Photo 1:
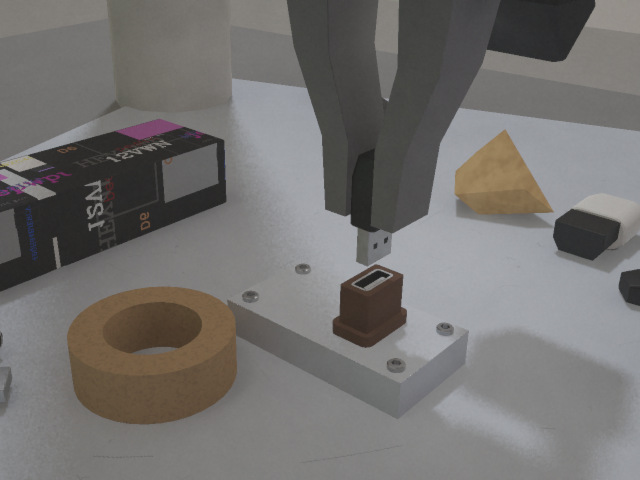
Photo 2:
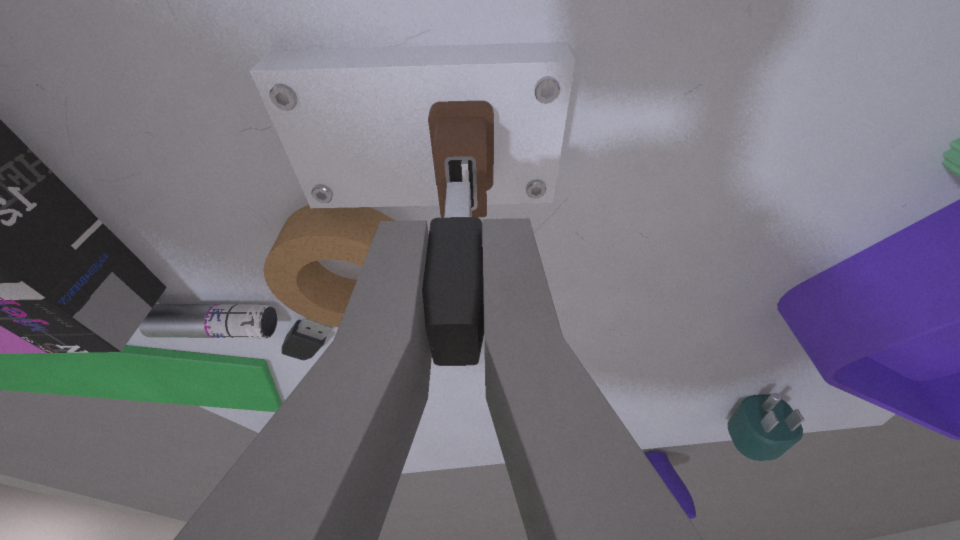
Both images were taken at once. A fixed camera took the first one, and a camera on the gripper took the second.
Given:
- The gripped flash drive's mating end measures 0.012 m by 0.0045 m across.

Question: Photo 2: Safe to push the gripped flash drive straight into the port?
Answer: Yes. It's lined up and straight, so guide it straight in.
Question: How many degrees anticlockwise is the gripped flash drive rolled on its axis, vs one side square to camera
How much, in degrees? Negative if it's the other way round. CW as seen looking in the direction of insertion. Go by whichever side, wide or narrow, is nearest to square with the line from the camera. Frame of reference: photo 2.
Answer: 5
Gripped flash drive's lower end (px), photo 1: [373, 257]
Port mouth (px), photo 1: [372, 279]
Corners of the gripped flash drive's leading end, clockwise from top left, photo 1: [355, 262], [379, 249], [391, 253], [367, 267]
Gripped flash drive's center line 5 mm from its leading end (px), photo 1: [374, 243]
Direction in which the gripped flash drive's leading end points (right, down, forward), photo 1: [-0.02, 0.90, 0.44]
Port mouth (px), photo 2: [461, 185]
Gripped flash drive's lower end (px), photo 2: [460, 205]
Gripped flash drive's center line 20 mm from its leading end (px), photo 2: [457, 278]
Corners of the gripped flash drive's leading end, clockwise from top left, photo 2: [447, 181], [469, 181], [472, 227], [451, 227]
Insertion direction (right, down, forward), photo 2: [0.00, -0.74, 0.67]
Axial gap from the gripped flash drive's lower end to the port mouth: 7.5 mm
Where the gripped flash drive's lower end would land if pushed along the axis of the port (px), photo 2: [461, 184]
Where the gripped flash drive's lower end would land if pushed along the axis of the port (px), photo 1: [372, 279]
